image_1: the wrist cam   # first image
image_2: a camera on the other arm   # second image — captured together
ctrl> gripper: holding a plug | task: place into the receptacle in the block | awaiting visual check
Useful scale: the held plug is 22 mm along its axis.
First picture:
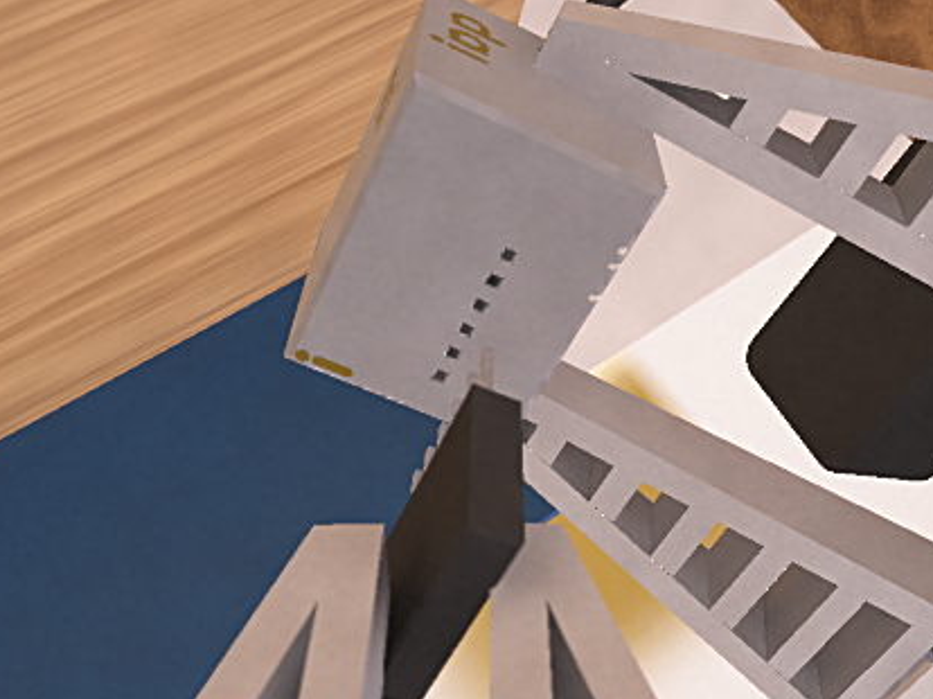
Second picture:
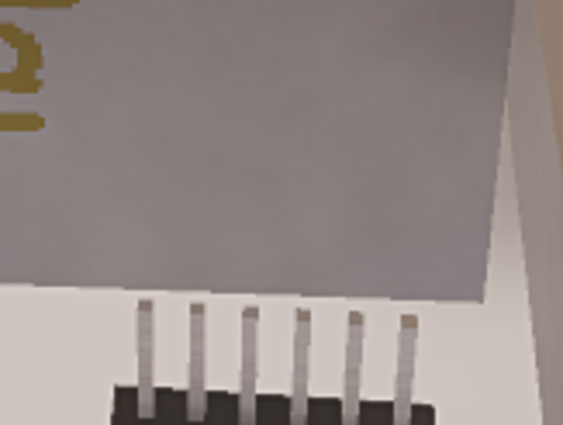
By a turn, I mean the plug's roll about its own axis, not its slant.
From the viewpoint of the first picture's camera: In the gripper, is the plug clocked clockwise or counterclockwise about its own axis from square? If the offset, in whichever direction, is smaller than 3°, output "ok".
clockwise
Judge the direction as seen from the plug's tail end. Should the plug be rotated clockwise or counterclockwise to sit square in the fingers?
counterclockwise
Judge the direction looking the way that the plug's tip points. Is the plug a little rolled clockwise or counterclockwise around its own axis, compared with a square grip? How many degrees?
clockwise, 26°
